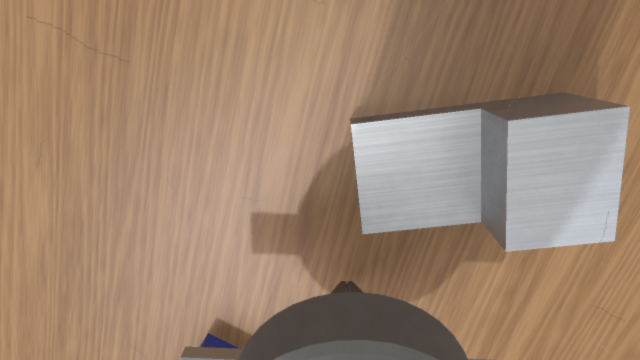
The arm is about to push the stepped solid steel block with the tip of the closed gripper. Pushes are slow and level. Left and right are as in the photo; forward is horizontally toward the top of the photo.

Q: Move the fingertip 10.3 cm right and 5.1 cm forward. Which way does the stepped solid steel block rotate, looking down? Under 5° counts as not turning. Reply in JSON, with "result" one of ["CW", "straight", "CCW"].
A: {"result": "CCW"}
